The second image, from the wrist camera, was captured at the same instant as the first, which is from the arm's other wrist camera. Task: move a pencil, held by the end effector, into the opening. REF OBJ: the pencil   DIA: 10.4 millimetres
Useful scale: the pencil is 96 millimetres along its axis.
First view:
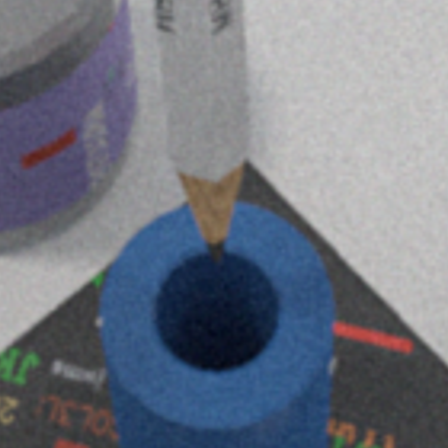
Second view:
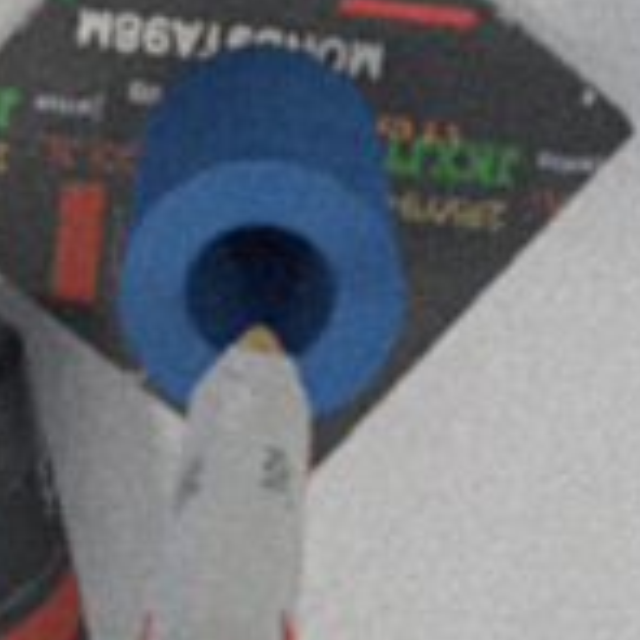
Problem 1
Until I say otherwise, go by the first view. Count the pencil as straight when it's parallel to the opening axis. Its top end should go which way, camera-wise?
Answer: Toward the camera.
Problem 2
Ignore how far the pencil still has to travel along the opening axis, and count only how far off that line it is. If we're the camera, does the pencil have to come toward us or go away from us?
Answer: toward us
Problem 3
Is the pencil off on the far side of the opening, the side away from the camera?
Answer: Yes
